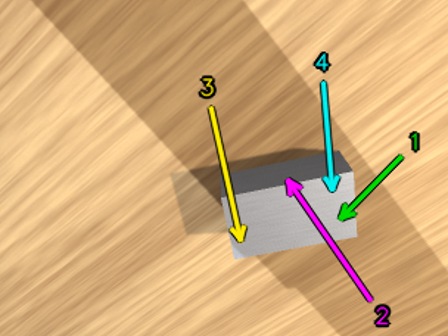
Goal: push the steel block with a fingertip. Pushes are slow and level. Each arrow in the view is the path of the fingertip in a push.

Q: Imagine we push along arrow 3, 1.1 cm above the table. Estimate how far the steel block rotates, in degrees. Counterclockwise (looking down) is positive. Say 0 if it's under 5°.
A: 51
